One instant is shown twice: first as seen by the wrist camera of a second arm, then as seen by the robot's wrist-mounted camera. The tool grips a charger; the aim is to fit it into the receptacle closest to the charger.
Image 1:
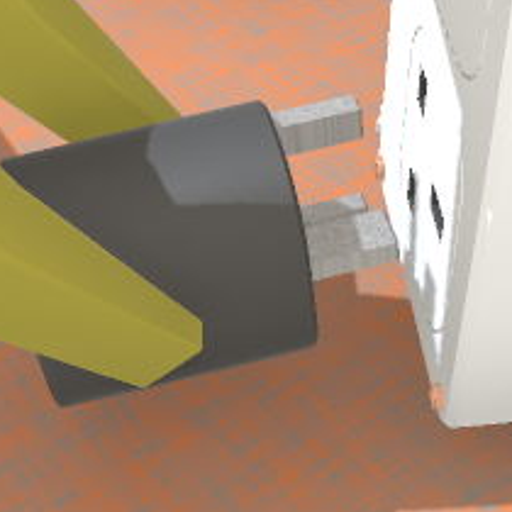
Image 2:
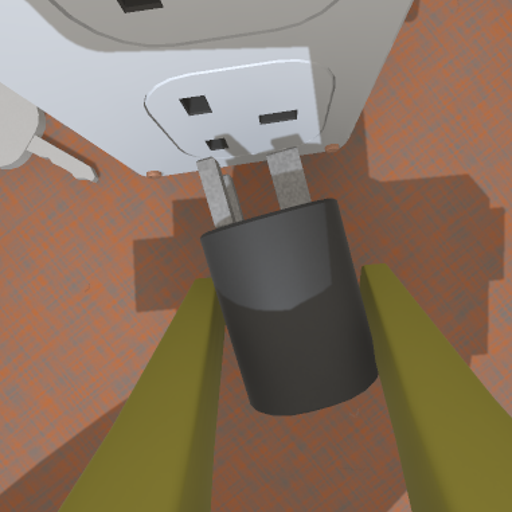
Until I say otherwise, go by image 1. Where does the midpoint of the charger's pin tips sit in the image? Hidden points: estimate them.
(379, 203)

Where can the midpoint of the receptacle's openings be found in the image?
(427, 180)

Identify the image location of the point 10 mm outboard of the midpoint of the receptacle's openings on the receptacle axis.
(366, 184)

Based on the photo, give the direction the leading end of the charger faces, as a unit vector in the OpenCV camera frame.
[0.97, -0.23, 0.12]

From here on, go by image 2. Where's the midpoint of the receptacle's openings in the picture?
(247, 122)

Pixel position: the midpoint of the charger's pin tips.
(252, 159)

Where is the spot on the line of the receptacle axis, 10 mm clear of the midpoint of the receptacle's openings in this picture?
(253, 163)

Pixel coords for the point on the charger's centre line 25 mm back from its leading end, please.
(279, 254)

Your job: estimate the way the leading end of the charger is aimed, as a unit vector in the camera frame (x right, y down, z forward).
[-0.27, -0.96, -0.11]

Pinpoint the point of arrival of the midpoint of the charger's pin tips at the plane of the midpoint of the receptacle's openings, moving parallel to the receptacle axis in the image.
(248, 130)

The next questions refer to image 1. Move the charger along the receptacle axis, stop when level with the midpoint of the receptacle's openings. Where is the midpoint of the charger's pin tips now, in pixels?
(424, 200)

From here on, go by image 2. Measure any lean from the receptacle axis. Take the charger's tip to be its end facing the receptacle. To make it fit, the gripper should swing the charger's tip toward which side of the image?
Right

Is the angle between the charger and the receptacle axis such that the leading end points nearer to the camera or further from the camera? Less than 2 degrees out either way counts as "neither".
nearer

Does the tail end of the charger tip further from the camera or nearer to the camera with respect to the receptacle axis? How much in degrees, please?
further, 6 degrees

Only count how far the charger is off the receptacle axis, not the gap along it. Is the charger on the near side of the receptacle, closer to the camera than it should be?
No

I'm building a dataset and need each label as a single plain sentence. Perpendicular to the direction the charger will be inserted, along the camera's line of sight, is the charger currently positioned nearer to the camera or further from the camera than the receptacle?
It is positioned further from the camera.

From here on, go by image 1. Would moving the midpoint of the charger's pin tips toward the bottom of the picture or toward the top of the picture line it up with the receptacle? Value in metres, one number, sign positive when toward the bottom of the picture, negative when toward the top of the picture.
-0.0031

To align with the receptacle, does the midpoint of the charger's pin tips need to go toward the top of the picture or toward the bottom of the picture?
up
